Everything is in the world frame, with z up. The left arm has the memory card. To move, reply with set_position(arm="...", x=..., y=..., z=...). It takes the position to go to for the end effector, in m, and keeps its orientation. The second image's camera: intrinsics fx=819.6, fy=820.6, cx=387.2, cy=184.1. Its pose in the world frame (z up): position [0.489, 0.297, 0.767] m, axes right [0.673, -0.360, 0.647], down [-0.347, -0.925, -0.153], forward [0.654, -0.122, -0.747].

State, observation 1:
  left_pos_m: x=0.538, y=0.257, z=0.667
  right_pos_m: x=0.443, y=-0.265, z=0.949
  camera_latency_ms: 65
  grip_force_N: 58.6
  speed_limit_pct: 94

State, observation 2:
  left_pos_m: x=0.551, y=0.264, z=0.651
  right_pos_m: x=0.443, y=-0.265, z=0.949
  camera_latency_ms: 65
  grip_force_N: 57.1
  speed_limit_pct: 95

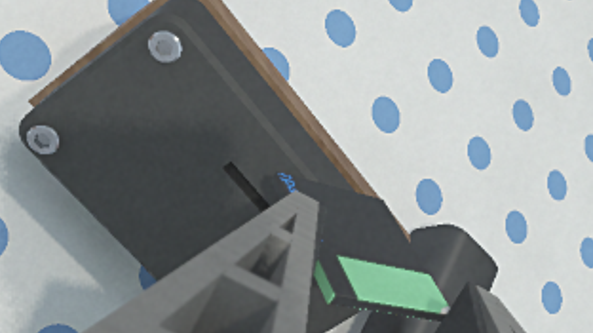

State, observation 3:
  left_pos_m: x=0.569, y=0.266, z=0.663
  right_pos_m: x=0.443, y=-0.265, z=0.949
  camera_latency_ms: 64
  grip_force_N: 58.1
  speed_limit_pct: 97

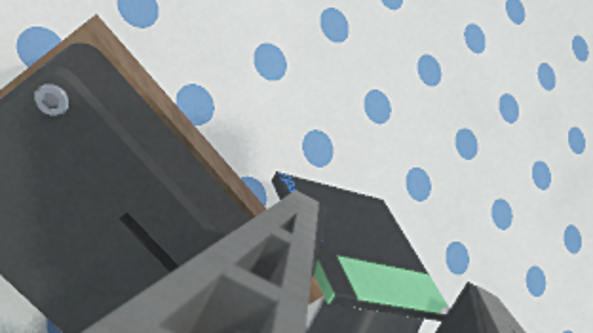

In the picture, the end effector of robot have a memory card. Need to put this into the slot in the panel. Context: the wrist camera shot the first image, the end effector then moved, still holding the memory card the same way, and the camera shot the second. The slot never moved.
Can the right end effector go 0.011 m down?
set_position(arm="right", x=0.443, y=-0.265, z=0.938)

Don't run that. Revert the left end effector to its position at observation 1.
set_position(arm="left", x=0.538, y=0.257, z=0.667)
